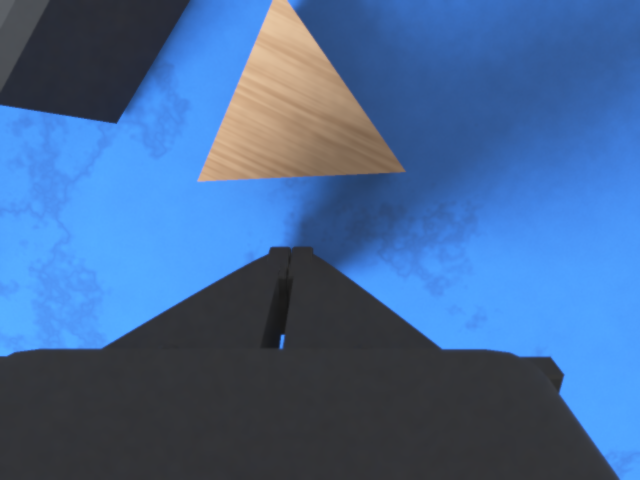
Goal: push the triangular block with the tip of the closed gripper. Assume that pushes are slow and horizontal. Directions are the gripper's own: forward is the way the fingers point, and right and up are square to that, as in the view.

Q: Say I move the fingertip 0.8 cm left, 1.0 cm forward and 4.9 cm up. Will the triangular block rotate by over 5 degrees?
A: Yes
